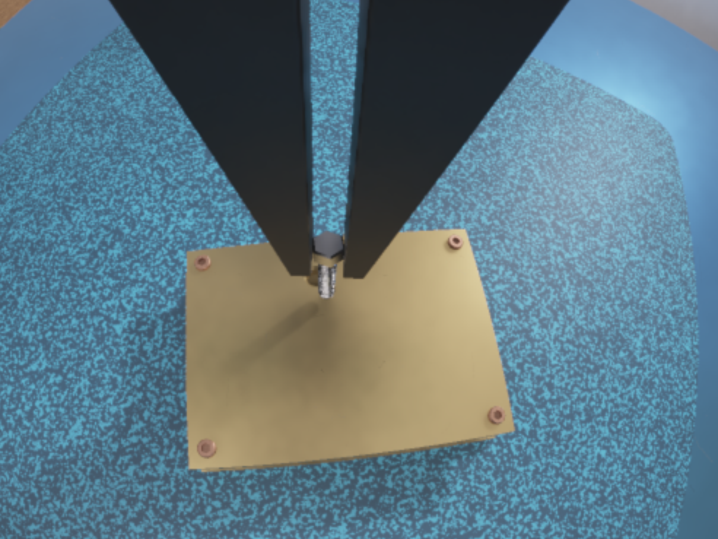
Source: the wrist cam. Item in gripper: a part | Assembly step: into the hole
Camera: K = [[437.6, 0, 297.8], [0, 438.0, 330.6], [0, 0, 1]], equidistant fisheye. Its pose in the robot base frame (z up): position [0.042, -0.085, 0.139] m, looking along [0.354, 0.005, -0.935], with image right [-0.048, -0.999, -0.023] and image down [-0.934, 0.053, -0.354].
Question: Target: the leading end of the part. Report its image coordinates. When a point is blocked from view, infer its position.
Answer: x=326, y=291
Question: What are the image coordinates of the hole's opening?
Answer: x=315, y=276
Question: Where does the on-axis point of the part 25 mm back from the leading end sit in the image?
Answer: x=328, y=243
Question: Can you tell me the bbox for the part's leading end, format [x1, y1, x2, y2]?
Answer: [318, 284, 334, 299]
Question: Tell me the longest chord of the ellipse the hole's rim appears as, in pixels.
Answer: 19 px
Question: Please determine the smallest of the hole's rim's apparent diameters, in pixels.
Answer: 16 px
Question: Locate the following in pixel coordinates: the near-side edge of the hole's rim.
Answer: x=315, y=284
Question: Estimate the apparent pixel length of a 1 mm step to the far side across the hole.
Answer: 2.8
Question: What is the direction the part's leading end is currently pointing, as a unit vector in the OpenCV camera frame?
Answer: [0.04, 0.40, 0.92]
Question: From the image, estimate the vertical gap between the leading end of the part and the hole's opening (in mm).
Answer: 3.5 mm
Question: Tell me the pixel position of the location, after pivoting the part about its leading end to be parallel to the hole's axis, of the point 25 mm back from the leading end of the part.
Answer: x=330, y=247
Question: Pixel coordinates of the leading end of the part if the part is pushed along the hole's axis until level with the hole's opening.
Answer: x=326, y=297
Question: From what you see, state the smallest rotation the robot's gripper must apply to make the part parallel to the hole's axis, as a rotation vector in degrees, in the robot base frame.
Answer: [1, -3, 0]
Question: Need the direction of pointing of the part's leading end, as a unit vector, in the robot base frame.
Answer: [-0.05, -0.01, -1.00]
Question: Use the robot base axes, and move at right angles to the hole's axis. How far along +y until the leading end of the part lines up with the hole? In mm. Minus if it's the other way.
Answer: 2.6
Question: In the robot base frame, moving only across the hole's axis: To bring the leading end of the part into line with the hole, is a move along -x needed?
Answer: No
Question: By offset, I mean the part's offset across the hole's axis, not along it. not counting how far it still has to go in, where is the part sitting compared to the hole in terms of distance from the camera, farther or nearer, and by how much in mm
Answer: nearer, 6.9 mm
